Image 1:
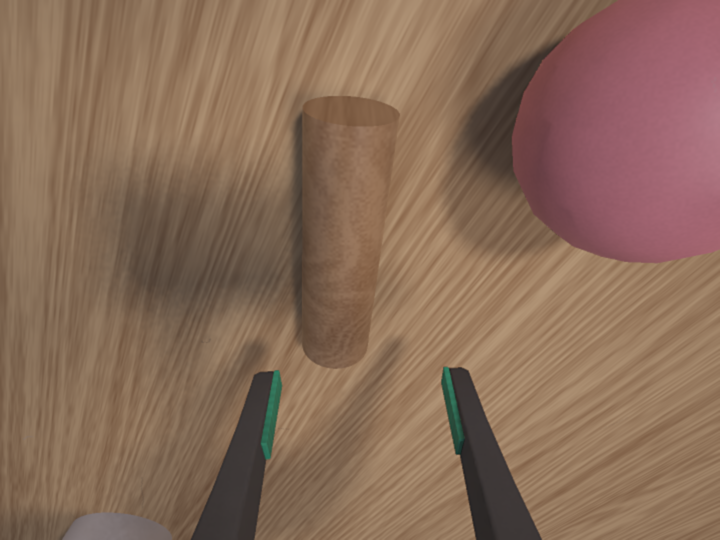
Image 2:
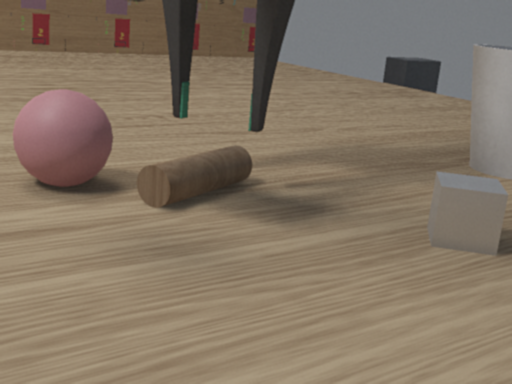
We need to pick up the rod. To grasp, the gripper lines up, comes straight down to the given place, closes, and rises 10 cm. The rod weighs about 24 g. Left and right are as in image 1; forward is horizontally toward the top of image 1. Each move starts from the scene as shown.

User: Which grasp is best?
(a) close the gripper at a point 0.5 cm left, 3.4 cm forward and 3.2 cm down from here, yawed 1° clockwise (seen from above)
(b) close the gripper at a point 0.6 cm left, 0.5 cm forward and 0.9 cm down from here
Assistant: (a)

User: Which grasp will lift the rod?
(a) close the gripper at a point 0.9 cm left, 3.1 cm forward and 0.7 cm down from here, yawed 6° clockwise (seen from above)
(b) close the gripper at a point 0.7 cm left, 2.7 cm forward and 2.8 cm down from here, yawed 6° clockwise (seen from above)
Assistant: (b)

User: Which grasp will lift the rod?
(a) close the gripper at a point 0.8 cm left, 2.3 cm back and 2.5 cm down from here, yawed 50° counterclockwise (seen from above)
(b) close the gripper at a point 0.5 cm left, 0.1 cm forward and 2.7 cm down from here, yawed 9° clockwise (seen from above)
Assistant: (b)

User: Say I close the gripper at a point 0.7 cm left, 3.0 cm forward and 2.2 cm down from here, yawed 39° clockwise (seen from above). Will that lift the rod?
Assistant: No

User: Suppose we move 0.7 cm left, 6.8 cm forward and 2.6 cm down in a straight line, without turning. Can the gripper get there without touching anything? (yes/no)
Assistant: yes

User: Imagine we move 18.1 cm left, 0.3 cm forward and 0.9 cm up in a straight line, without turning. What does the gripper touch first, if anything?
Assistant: Nothing

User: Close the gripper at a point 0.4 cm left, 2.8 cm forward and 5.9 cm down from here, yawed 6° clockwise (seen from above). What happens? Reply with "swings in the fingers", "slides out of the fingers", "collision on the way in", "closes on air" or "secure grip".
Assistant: collision on the way in

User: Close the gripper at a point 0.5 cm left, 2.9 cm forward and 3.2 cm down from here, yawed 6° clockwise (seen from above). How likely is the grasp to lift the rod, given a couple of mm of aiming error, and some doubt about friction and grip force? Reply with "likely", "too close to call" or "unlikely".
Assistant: likely

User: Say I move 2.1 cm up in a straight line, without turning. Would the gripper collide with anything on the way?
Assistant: No
